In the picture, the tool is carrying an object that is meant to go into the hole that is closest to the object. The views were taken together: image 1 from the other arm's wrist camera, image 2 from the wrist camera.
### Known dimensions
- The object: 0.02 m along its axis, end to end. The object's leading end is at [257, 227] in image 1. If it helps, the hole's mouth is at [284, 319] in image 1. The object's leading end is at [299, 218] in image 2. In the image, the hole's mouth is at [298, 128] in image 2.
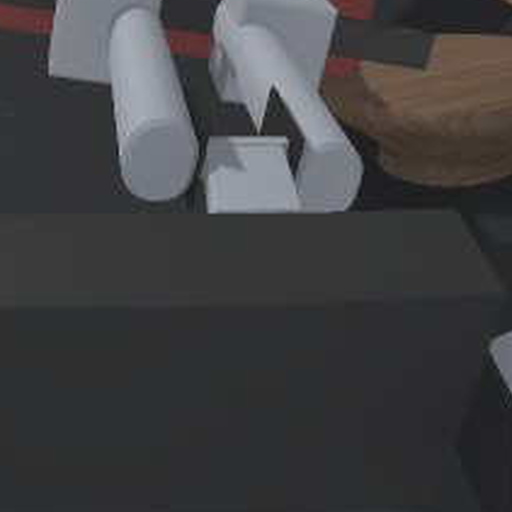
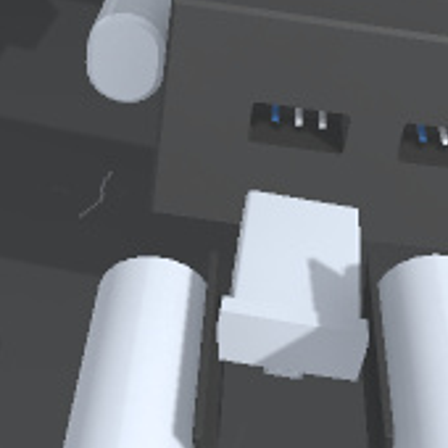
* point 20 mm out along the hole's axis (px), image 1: [257, 225]
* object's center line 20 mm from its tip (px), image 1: [241, 155]
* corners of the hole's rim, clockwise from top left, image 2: [253, 101], [351, 115], [343, 154], [246, 141]
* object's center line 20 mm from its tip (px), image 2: [290, 344]
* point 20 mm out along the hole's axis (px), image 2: [298, 222]
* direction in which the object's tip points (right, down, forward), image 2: [0.05, -0.38, 0.92]
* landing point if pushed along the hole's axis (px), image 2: [299, 128]
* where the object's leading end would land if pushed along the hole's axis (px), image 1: [283, 319]
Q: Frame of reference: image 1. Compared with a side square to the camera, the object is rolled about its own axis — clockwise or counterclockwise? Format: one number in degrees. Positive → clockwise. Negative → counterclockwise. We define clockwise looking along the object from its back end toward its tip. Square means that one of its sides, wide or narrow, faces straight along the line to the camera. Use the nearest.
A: -14.2
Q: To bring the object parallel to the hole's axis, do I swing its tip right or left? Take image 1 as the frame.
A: right
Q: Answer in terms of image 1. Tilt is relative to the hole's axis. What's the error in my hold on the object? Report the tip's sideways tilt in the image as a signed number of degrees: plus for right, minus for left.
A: -2.3°
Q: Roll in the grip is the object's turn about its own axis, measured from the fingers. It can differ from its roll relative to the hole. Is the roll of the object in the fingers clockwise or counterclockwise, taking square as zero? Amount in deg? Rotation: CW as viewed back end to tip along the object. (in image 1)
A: clockwise, 10.6°
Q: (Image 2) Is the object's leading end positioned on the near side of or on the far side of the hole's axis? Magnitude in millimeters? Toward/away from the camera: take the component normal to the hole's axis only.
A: 0 mm
